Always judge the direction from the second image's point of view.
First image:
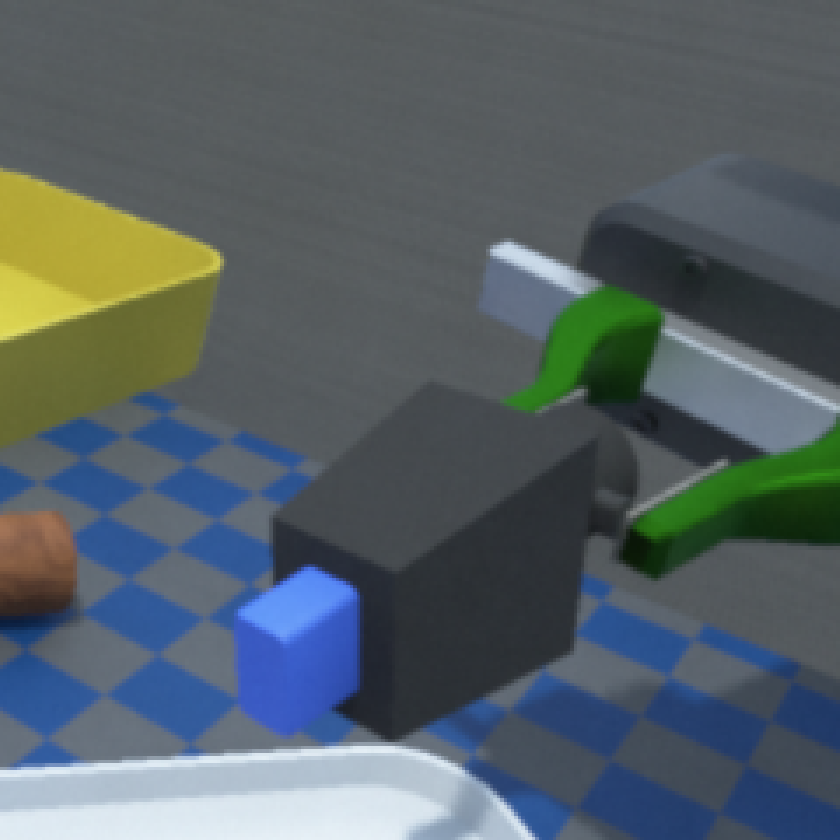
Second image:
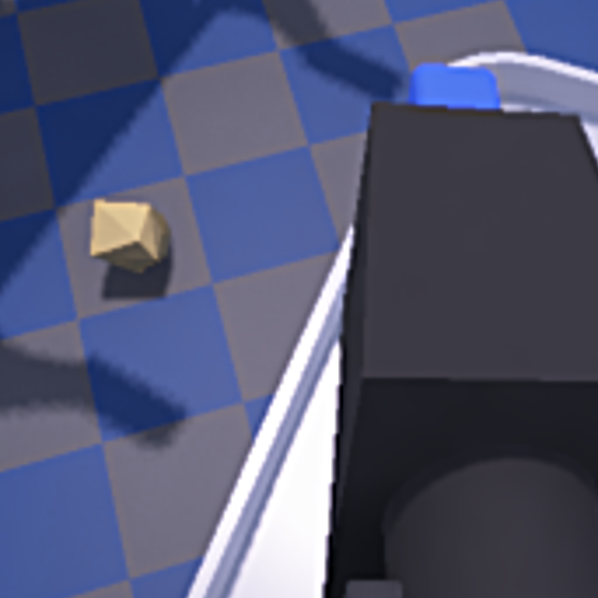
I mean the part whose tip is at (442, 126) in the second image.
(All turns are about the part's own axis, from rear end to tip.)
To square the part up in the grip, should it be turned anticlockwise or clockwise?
anticlockwise
